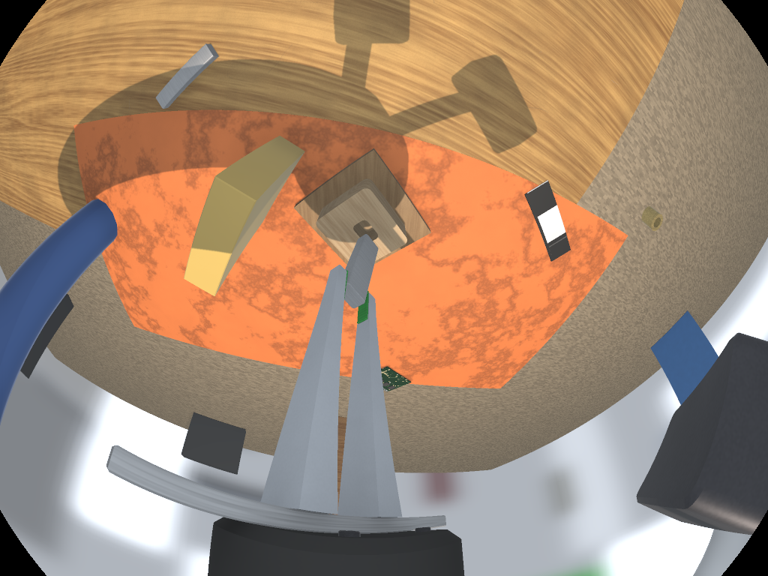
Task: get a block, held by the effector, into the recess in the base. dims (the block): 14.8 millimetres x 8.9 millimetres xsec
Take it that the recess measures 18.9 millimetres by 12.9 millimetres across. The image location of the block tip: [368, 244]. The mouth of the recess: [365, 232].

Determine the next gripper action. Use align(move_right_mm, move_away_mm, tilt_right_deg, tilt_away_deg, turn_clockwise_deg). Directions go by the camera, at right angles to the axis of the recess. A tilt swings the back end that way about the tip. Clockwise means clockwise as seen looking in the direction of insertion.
align(-2.3, -0.9, 7, 6, 2)
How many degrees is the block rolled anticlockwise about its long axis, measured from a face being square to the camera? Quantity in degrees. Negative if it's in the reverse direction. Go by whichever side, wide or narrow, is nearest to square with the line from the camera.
-36
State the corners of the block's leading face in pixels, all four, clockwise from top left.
[356, 239], [366, 233], [379, 249], [369, 255]
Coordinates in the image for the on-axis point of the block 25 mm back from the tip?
[362, 261]
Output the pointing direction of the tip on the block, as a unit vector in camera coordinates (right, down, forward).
[0.09, -0.56, 0.82]
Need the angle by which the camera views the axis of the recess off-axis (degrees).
29
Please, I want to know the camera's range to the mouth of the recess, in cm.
21.0 cm
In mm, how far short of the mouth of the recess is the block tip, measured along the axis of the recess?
16 mm
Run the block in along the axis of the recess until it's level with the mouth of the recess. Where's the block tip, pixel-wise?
[368, 233]
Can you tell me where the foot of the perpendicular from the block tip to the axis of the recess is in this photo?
[364, 243]
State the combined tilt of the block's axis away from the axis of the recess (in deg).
9
